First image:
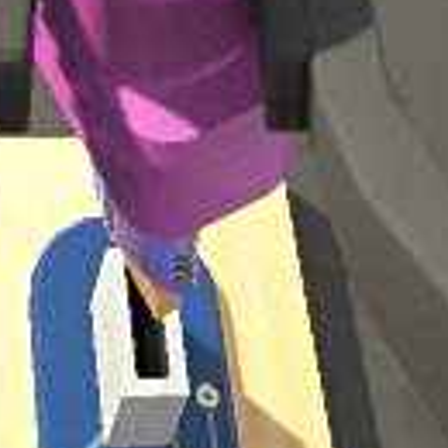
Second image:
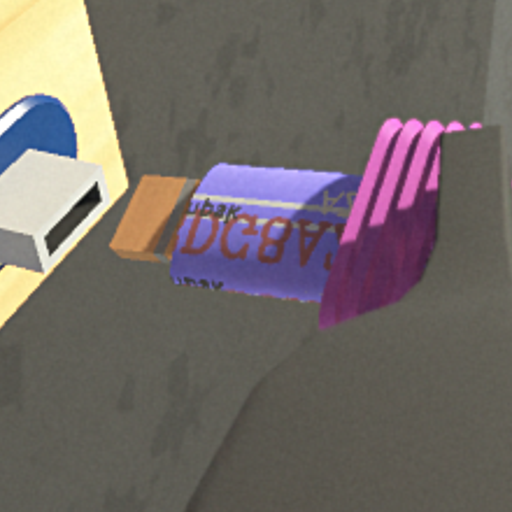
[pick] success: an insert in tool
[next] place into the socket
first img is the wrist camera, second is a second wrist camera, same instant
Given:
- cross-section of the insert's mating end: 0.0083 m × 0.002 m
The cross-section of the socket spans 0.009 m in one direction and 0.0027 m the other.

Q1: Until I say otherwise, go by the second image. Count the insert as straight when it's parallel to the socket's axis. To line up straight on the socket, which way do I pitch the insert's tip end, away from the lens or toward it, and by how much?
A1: Toward the lens, 6°
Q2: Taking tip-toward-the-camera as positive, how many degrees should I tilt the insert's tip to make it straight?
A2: 6 degrees
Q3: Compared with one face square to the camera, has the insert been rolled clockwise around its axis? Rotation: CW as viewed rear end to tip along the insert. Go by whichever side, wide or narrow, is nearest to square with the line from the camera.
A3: yes
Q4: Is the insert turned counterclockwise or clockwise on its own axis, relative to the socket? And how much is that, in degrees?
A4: 21° counterclockwise
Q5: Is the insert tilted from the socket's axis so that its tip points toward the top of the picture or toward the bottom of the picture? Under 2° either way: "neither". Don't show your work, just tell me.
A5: down
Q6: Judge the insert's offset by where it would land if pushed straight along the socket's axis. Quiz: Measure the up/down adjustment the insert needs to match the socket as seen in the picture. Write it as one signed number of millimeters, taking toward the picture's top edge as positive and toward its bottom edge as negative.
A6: -2 mm
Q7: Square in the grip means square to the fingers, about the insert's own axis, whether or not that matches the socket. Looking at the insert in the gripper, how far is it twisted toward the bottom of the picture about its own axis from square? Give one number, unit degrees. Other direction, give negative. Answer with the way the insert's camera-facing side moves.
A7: 27
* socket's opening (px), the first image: (146, 319)
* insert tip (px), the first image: (142, 267)
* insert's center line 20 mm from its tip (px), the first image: (143, 131)
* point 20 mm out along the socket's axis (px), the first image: (189, 190)
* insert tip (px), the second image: (130, 215)
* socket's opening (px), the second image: (73, 218)
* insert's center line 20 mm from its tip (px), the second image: (299, 233)
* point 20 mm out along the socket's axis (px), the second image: (242, 258)
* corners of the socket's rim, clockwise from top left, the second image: (97, 180), (102, 200), (49, 257), (43, 237)
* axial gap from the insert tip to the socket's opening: 7 mm
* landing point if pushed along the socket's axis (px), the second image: (77, 202)
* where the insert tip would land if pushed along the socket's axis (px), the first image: (129, 307)
